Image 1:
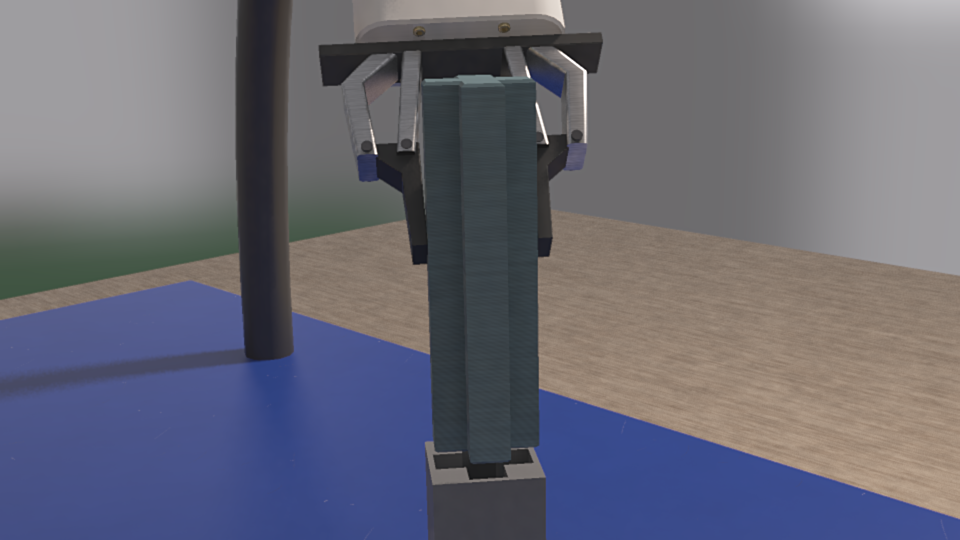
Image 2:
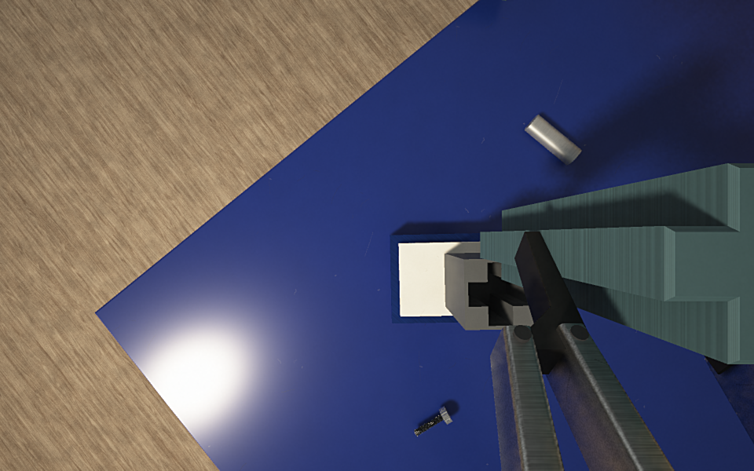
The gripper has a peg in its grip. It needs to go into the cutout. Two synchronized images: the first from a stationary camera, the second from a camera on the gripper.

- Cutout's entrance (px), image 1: (482,458)
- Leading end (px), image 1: (485,443)
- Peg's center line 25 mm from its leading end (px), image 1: (484,382)
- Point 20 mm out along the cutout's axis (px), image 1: (481,413)
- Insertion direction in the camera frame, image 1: [0.02, 0.97, 0.24]
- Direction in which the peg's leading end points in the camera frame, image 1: [0.02, 0.97, 0.24]
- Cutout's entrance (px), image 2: (500,294)
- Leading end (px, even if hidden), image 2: (513,245)
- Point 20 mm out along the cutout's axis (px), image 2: (511,299)
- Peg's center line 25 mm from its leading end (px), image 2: (531,246)
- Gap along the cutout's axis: 19.8 mm
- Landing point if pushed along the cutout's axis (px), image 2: (502,244)
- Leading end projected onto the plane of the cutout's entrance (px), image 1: (486,491)
